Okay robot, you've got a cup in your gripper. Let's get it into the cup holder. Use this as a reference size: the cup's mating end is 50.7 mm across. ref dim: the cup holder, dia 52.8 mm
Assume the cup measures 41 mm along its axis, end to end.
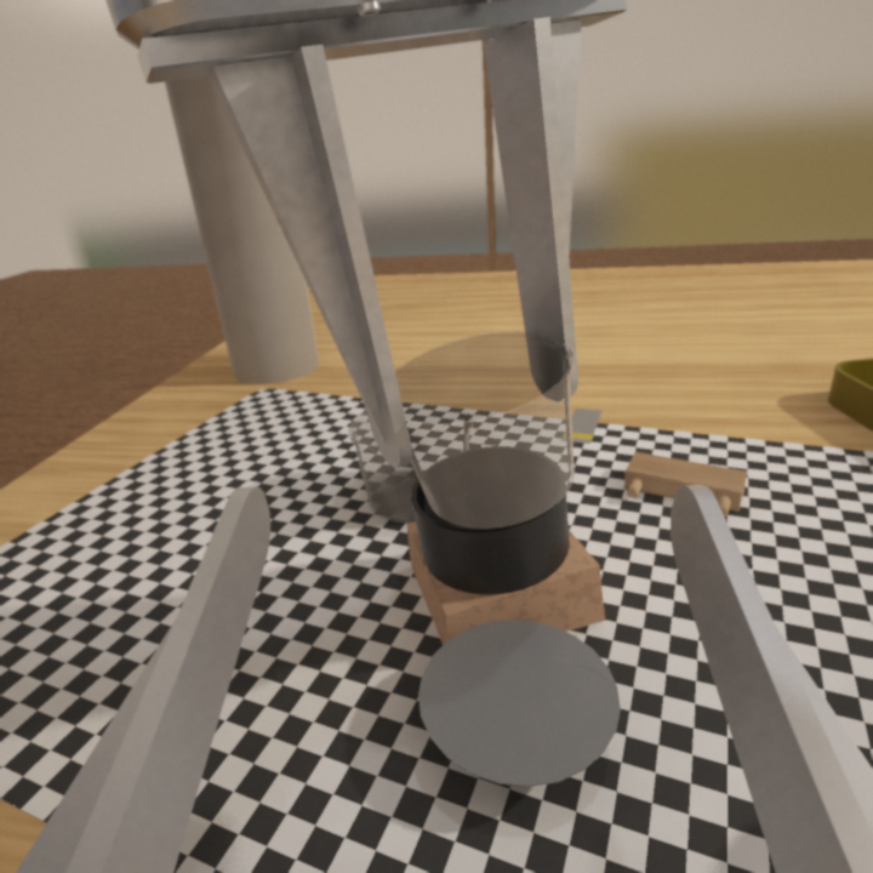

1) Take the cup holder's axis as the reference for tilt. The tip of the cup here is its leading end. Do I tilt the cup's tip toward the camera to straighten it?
Yes.
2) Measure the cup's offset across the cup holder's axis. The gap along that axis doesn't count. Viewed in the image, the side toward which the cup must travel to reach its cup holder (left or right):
Left
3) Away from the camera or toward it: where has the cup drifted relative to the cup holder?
Toward it
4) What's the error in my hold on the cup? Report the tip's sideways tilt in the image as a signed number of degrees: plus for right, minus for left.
5.0°
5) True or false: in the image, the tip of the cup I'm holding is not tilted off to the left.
True
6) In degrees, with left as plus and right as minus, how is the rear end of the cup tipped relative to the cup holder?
+5.0°
